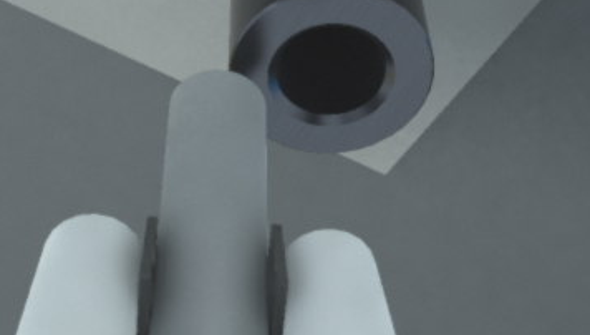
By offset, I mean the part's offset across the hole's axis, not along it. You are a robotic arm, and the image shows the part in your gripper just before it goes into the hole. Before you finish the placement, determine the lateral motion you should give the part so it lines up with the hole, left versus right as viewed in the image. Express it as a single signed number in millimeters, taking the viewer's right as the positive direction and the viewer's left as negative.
+18.3 mm
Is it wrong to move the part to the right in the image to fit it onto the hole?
No
